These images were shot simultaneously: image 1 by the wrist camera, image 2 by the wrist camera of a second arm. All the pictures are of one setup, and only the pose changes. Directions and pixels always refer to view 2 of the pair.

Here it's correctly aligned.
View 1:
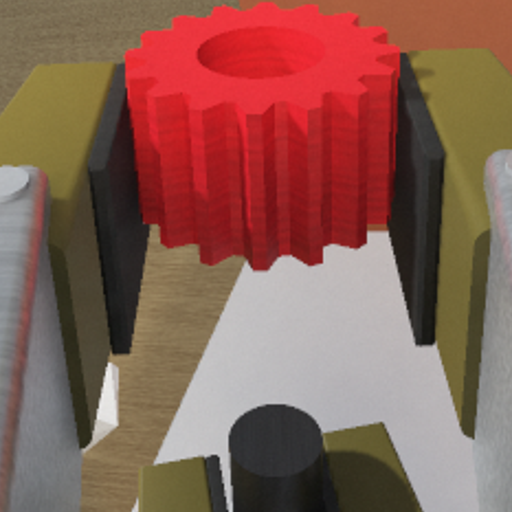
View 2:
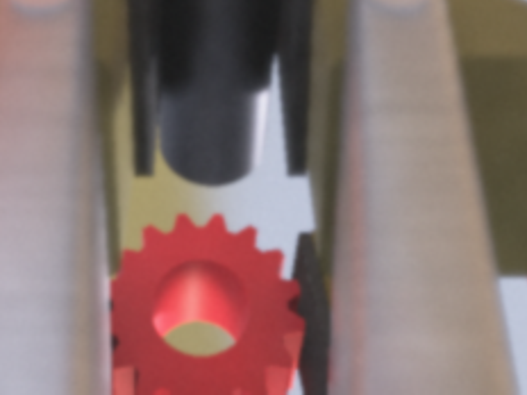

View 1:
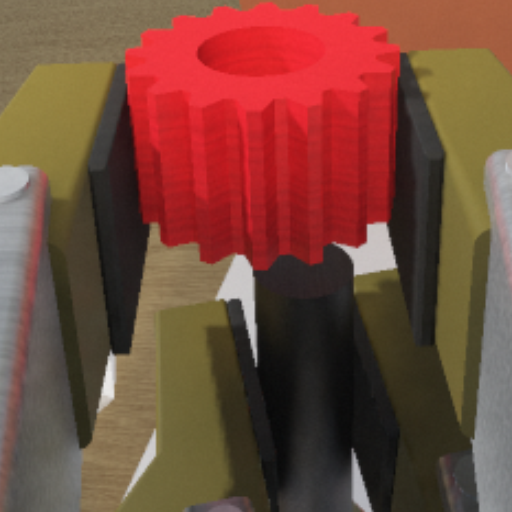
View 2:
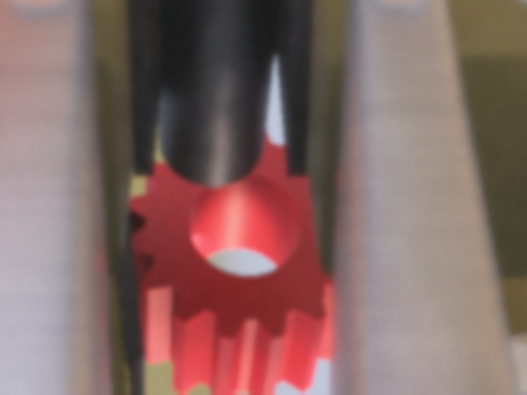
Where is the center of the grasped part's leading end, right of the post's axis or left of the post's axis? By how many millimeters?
4.5 mm right

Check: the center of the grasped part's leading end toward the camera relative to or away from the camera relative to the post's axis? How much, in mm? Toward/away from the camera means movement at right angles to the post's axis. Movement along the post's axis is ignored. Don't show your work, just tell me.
1.9 mm toward

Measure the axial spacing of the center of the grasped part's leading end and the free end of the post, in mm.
11.7

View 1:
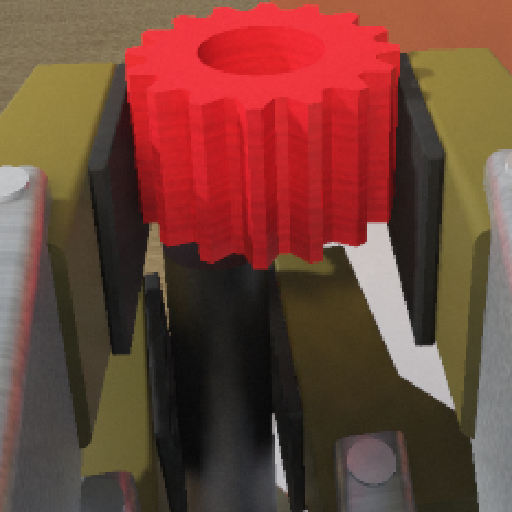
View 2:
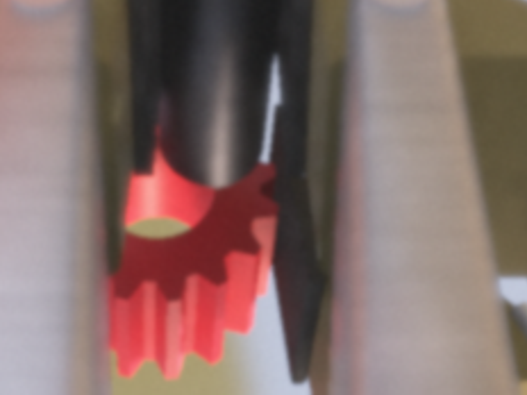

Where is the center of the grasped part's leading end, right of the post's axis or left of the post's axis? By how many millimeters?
5.7 mm left

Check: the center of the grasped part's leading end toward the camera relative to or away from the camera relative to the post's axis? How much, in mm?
1.5 mm toward

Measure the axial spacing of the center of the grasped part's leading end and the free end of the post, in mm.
6.1

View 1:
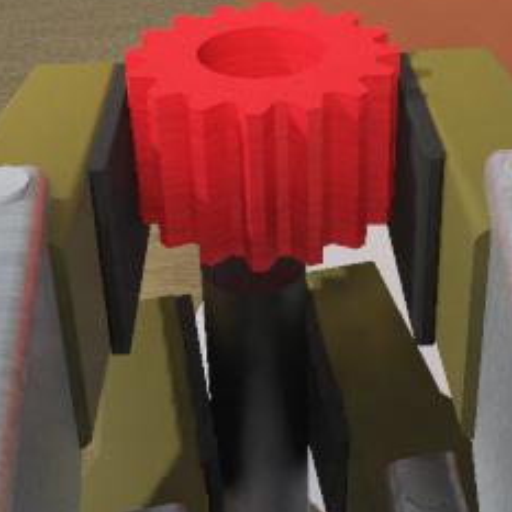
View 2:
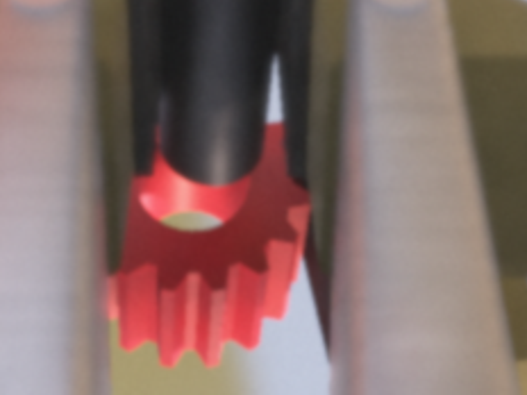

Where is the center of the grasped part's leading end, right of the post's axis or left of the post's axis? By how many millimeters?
1.8 mm left

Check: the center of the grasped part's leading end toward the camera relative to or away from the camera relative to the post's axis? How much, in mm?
0.6 mm away

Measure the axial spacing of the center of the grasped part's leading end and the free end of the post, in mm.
8.1

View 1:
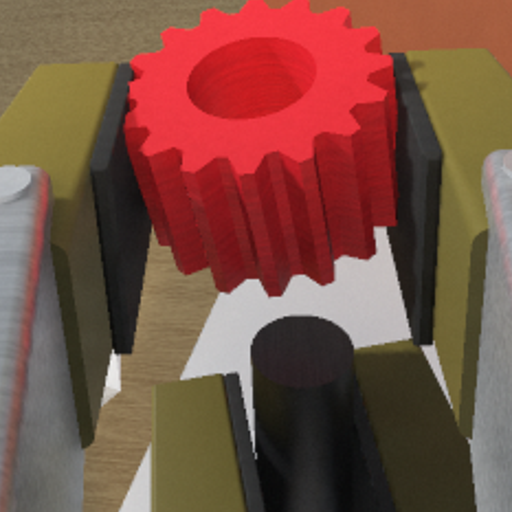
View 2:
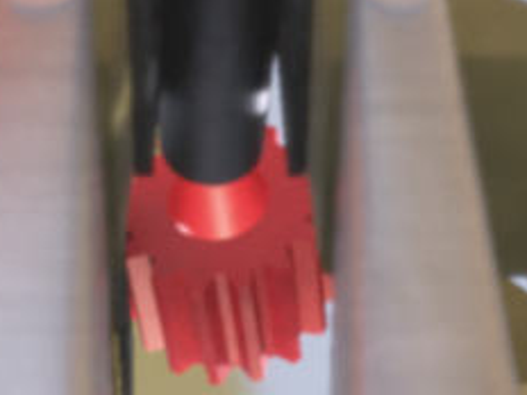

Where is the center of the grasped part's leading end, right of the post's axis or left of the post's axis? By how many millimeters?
1.2 mm right

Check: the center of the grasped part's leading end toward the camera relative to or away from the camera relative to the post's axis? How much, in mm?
4.6 mm away

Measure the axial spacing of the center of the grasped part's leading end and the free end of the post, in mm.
17.5

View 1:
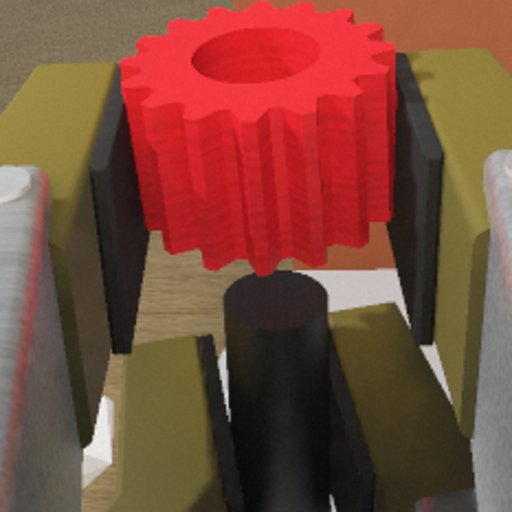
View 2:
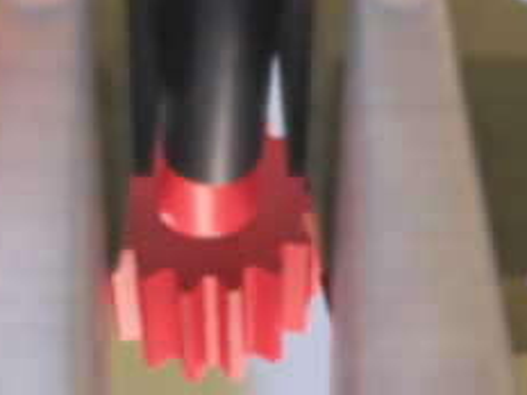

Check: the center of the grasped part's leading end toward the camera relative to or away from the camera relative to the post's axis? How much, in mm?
1.7 mm away

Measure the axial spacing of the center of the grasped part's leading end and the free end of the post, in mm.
11.8
